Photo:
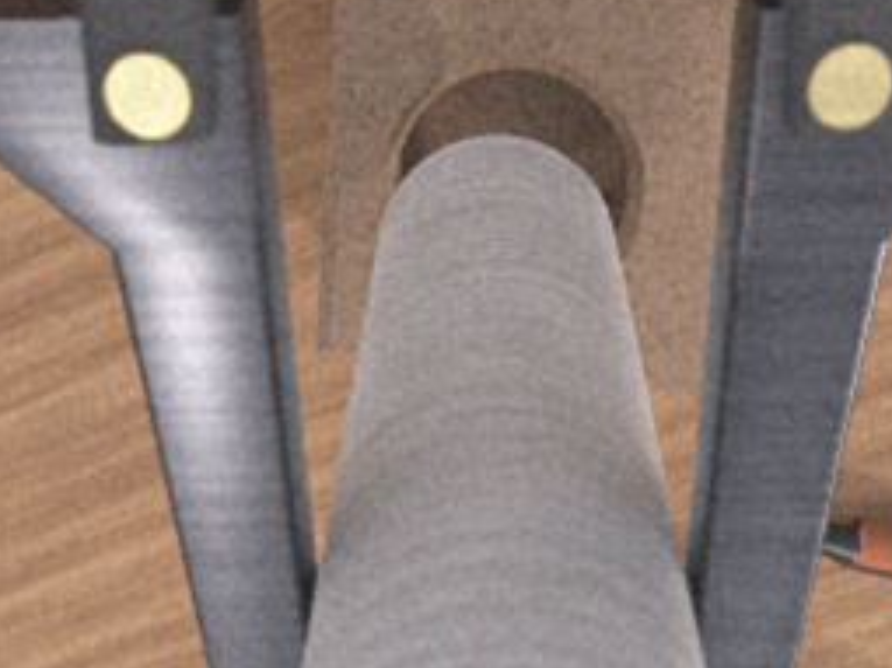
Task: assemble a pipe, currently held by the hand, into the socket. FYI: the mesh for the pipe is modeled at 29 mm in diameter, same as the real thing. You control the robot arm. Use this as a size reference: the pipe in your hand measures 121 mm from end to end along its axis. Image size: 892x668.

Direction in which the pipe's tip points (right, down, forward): [0.01, -0.56, 0.83]
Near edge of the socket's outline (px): (510, 71)
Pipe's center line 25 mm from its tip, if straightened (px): (496, 332)
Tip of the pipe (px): (496, 256)
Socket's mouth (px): (512, 194)

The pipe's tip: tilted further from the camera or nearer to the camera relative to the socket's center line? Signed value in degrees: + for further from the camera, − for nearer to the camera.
0
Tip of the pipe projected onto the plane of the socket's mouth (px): (496, 223)
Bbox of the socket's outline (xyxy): [395, 71, 629, 307]

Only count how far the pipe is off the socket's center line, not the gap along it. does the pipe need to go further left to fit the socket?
no

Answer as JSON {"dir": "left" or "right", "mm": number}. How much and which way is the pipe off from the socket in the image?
{"dir": "left", "mm": 2.1}
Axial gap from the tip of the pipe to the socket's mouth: 13.2 mm
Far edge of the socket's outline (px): (513, 307)

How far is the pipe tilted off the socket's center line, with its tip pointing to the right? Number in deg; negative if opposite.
0
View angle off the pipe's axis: 19°
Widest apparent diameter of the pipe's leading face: 237 px
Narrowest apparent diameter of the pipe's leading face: 232 px

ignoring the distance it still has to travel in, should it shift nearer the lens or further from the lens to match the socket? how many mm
nearer the lens, 3.6 mm
